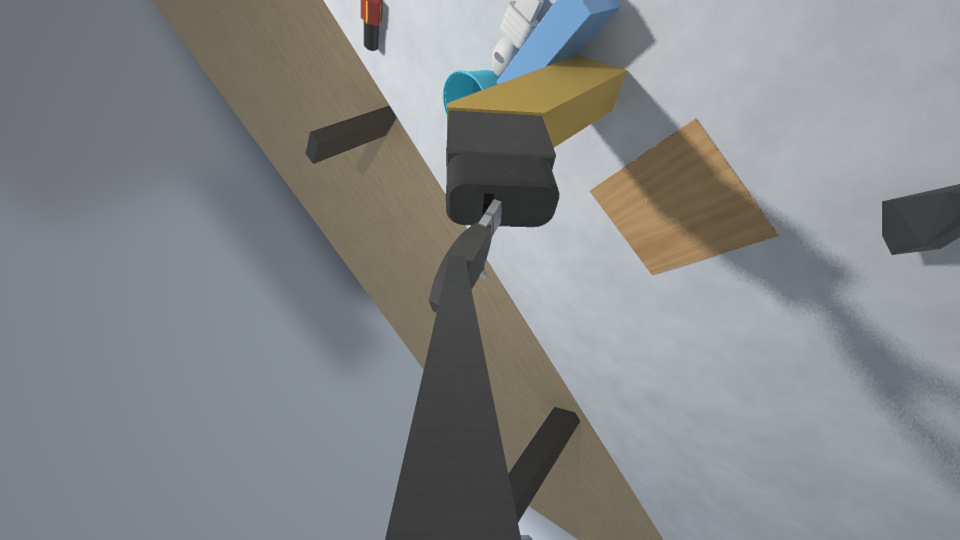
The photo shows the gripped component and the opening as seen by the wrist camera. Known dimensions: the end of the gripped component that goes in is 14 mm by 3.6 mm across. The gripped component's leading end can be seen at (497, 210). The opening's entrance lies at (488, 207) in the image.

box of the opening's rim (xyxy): [481, 193, 495, 220]
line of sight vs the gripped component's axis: 52 deg
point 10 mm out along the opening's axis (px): (489, 221)
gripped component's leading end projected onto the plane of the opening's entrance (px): (497, 207)
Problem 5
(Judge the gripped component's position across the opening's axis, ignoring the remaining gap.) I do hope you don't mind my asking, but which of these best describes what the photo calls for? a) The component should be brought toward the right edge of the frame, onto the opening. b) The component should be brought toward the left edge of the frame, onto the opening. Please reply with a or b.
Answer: b
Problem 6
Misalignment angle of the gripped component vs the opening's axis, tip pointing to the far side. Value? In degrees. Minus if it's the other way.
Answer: -7
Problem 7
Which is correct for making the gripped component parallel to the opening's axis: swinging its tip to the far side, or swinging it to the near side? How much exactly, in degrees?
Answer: far side, 7 deg
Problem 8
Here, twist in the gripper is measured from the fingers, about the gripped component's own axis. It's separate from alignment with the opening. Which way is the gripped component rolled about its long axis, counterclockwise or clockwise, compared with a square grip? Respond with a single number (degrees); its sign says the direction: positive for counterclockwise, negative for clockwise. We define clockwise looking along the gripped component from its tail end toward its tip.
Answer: 1
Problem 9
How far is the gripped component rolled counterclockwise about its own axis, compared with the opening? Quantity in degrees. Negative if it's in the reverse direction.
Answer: 4
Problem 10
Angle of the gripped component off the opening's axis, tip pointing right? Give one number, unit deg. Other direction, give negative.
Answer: 30
